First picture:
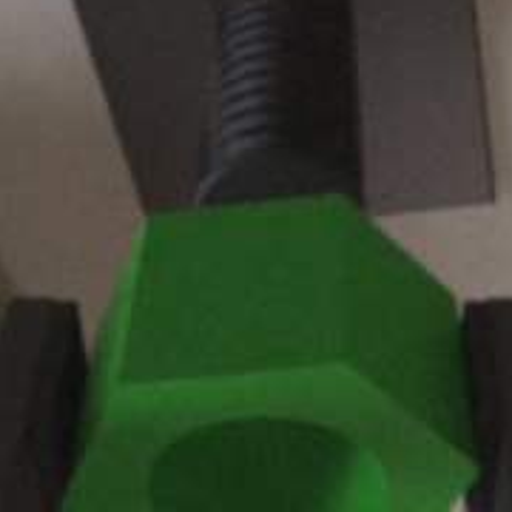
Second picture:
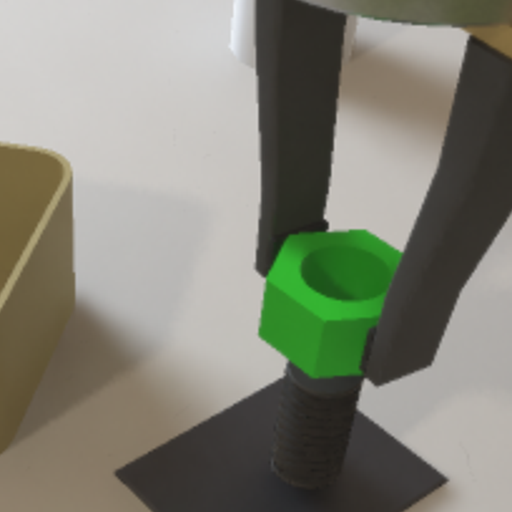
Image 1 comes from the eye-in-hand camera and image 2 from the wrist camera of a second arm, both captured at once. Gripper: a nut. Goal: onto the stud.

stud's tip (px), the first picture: (278, 217)
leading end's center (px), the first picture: (273, 312)
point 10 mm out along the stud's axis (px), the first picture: (276, 282)
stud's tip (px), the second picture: (325, 367)
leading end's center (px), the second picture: (333, 330)
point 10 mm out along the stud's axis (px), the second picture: (331, 342)
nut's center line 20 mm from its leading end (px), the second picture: (345, 274)
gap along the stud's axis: 14.2 mm
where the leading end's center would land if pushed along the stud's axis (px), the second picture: (325, 367)
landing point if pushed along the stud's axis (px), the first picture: (277, 217)

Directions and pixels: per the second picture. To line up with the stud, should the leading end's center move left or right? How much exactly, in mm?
right, 0.2 mm

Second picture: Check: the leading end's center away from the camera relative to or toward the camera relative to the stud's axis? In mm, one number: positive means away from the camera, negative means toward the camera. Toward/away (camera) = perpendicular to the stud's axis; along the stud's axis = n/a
0.2

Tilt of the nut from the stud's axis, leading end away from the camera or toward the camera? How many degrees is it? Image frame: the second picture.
0°
